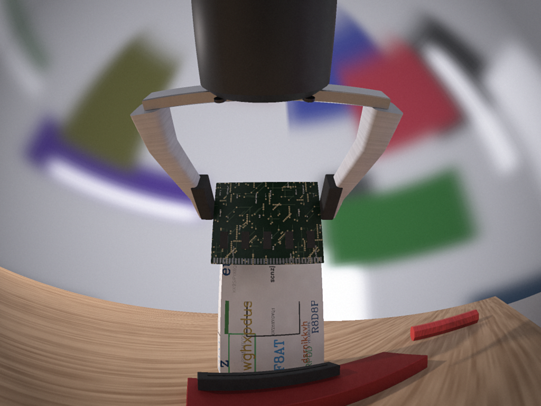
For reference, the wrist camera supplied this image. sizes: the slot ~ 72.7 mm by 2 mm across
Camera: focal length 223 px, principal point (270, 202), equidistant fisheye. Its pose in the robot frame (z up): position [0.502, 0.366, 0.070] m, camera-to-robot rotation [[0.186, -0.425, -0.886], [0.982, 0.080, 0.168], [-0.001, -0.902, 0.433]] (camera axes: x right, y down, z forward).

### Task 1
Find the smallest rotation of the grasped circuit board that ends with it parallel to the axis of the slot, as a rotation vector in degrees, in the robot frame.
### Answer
[-1, -5, 0]
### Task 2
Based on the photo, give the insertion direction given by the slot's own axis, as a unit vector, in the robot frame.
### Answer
[0.00, 0.00, -1.00]
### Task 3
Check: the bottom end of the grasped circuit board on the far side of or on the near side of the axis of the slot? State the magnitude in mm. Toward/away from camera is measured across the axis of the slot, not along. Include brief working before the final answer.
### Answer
Bottom at (267, 264), slot at (272, 373)
Gap along the axis ≈ 67.1 mm
Pushed straight in, it lands at (267, 369)
Its miss has a component of 3.7 px to the far side
Scale that way ≈ 0.47 px/mm
Offset = 3.7 / 0.47 = 7.9 mm
=> far side, 7.9 mm
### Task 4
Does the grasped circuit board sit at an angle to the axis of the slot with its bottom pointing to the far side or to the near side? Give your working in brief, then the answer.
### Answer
If it were straight, the grasped circuit board would be seen about 100° from end-on
It's seen about 95° from end-on
Its top leans 100 - 95 = 5° to the near side, so its bottom points to the far side
=> far side
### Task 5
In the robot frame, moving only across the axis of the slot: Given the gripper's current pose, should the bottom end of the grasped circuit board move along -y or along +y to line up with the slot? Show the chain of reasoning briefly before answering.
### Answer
Move right ≈ 3.1 mm, along [0.18, 0.98, 0.00]
Move to the far side ≈ -7.9 mm, along [-0.98, 0.18, 0.00]
y: 3.1 × 0.98 + -7.9 × 0.18 = 1.6 mm
=> +y
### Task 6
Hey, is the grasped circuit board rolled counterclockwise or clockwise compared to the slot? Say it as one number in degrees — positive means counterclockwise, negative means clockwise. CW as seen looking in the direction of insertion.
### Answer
-18
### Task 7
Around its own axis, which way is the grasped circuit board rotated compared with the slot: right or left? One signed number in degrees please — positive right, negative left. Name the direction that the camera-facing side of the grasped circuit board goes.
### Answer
-18
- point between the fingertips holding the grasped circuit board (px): (267, 212)
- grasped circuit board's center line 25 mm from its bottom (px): (267, 226)
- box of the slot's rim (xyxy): [209, 364, 326, 376]
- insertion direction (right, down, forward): [0.00, 0.90, -0.43]
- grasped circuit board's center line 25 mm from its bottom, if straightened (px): (267, 227)
